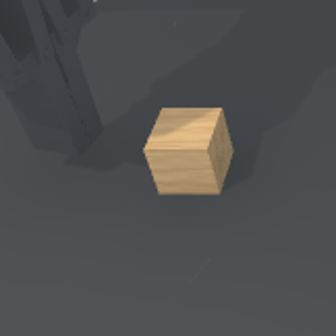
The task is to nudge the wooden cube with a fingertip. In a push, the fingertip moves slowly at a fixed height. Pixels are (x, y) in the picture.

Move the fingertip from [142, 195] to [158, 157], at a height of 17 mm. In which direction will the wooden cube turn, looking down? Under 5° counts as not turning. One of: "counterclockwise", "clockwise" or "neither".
clockwise
